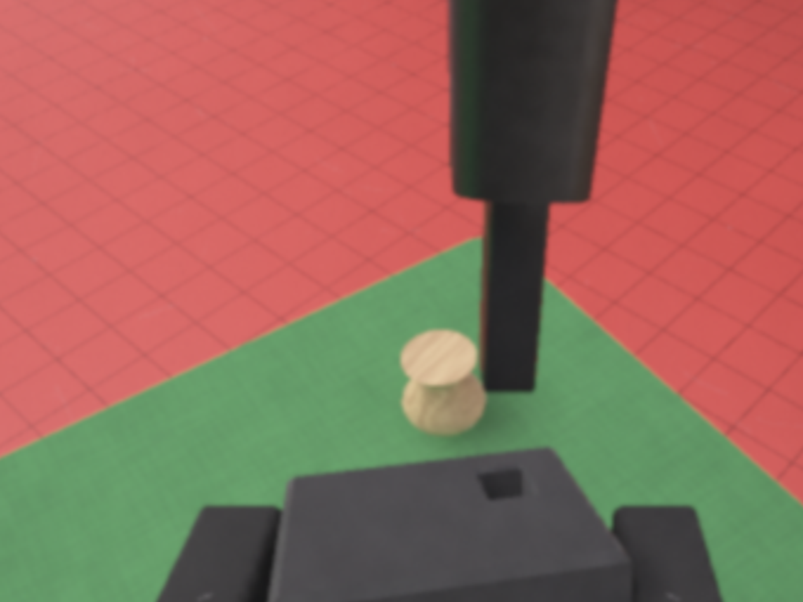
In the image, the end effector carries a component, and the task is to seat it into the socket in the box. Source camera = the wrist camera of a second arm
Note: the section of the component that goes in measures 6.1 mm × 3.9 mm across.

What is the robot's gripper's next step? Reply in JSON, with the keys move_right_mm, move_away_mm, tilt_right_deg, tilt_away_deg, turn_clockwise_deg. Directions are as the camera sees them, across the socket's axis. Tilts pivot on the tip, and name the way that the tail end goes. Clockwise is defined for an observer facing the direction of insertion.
{"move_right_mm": -0.5, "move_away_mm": 5.8, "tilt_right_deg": -6, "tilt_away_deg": 10, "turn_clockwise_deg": -6}

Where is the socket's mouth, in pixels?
(505, 481)

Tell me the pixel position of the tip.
(505, 374)

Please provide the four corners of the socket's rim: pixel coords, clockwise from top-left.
(476, 470), (520, 465), (536, 493), (488, 499)

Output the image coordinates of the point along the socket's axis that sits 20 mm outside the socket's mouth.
(492, 245)

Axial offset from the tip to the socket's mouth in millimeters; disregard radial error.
11.4 mm

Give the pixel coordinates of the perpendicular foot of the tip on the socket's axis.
(498, 354)

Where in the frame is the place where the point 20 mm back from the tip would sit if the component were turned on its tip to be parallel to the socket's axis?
(490, 74)

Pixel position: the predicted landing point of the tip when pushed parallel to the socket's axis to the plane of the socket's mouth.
(512, 510)
